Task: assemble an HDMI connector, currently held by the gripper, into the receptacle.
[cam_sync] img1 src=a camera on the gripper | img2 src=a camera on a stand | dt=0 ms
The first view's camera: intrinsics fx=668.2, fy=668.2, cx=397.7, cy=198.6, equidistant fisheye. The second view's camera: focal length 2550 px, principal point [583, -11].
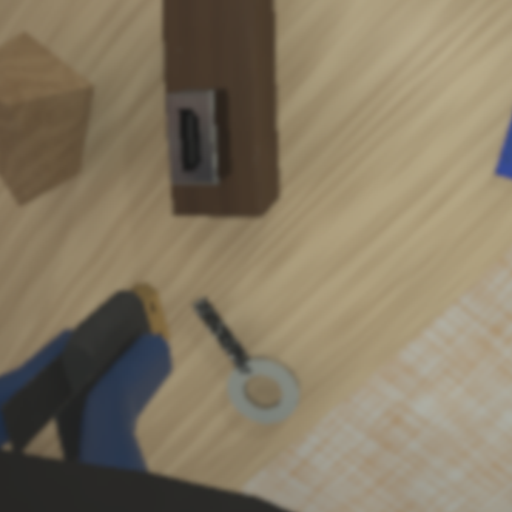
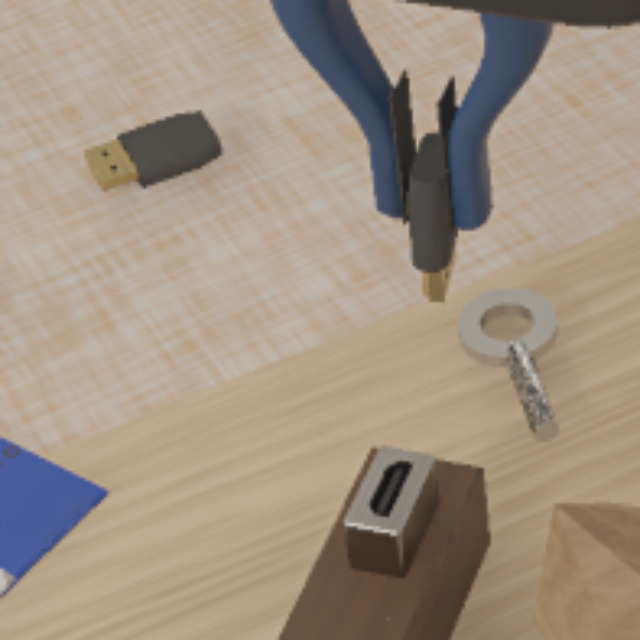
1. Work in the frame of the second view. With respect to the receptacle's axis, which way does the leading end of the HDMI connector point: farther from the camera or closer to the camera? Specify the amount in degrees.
closer, 1°
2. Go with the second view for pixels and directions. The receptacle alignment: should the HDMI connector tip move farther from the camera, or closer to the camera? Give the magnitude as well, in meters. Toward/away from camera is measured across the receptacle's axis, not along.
closer, 0.0281 m
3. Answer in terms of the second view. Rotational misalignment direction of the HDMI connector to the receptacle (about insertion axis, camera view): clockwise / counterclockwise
counterclockwise
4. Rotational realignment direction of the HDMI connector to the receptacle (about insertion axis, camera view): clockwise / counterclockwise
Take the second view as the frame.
clockwise
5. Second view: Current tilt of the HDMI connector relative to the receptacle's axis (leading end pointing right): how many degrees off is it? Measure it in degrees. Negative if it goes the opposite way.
-2
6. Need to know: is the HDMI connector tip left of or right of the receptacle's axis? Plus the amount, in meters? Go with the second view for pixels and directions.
right, 0.0138 m
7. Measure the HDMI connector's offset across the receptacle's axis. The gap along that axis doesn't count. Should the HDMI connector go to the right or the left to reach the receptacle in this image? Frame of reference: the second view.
The left
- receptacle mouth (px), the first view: [190, 139]
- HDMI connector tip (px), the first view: [154, 314]
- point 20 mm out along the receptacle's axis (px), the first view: [156, 153]
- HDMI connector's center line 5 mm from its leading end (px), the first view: [145, 324]
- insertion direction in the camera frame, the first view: [0.04, -0.22, 0.97]
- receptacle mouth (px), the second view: [389, 487]
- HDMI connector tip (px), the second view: [439, 278]
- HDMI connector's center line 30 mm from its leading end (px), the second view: [431, 157]
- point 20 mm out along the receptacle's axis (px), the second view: [380, 412]
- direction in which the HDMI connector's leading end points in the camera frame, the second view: [0.02, 0.82, 0.57]
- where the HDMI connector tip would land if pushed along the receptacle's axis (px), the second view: [449, 375]
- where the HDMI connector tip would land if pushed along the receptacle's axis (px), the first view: [195, 272]
